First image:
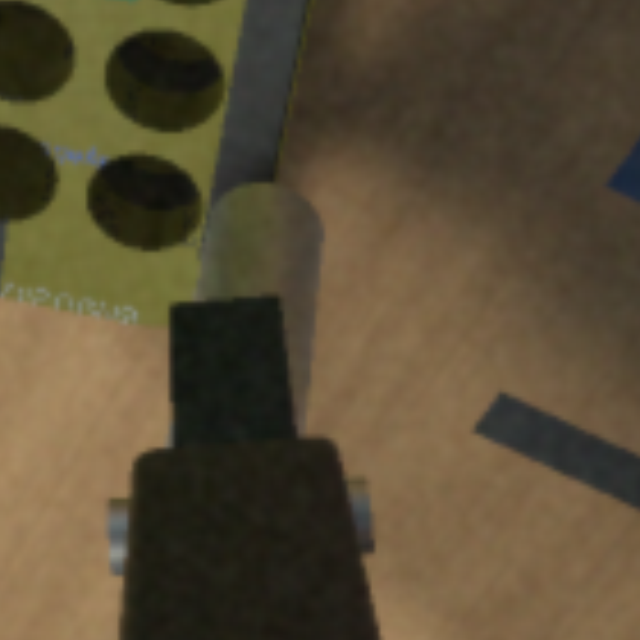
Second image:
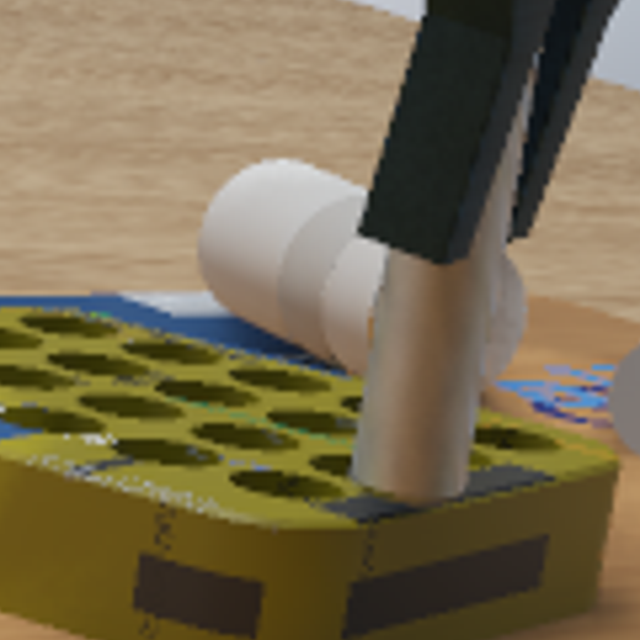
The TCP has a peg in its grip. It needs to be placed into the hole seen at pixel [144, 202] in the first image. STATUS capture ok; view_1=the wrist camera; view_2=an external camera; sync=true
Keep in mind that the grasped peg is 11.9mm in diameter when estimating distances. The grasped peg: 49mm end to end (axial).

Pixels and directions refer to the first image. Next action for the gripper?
Shift the peg 12.9 mm left and 2.3 mm away from the camera. Then push it straight in.
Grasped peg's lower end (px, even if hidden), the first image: (267, 223)
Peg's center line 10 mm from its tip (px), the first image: (257, 291)
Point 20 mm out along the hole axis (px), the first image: (110, 340)
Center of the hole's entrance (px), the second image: (286, 485)
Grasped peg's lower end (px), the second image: (405, 493)
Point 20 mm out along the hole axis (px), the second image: (316, 300)
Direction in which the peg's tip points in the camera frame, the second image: [-0.10, 0.94, 0.33]
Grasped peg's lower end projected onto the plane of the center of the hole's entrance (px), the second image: (401, 511)
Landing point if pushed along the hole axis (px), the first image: (268, 210)
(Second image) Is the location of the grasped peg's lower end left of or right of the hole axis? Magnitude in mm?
12.2 mm right
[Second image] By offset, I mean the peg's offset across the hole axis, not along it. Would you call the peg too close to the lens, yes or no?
Yes
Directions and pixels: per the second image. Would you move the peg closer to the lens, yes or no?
No
